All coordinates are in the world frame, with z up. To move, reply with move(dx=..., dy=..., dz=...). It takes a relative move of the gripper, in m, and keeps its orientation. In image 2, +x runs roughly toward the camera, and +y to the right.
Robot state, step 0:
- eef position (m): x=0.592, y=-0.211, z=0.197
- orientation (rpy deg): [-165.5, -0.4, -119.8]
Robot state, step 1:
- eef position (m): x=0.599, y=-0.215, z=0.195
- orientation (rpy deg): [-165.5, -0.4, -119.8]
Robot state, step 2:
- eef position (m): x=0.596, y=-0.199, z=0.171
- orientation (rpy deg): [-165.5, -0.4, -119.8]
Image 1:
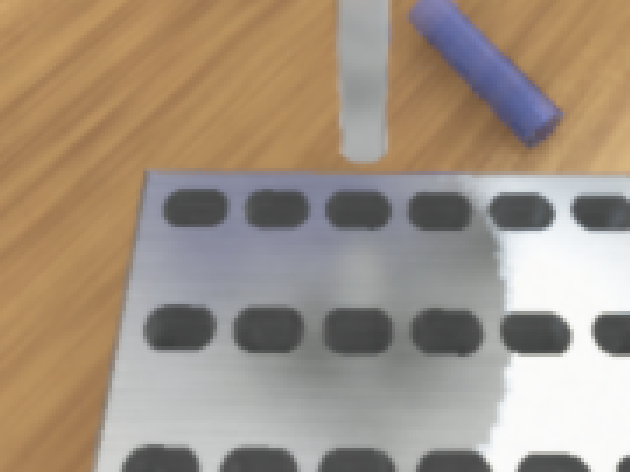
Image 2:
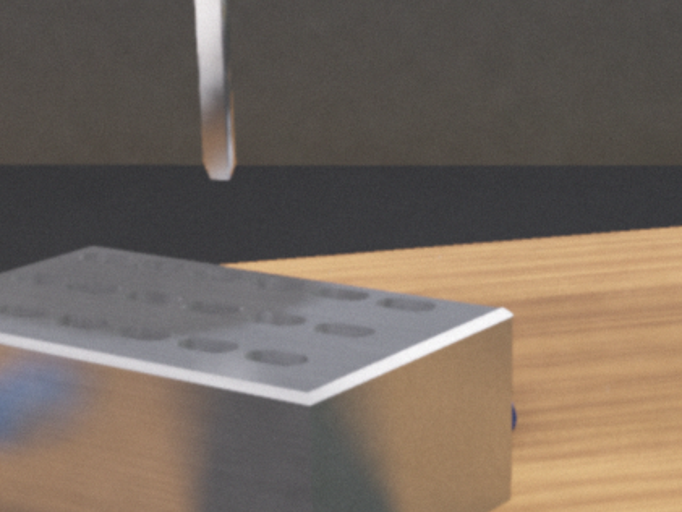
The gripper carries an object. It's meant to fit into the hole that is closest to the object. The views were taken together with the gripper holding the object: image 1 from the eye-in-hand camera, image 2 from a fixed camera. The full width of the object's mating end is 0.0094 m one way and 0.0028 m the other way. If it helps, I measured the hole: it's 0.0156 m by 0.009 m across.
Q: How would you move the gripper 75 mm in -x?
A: move(dx=-0.075, dy=0.000, dz=0.000)
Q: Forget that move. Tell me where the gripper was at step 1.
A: x=0.599, y=-0.215, z=0.195
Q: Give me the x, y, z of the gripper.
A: x=0.596, y=-0.199, z=0.171
